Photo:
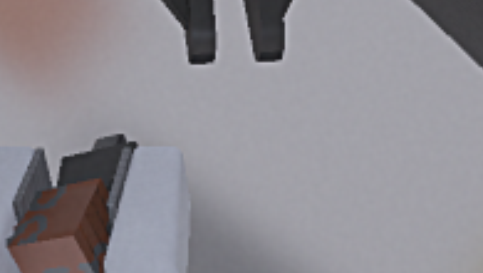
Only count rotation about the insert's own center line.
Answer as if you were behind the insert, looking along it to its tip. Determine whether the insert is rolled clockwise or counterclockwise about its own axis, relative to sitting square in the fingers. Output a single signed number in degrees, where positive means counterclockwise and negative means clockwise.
15

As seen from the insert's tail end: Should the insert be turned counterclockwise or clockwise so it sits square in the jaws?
clockwise
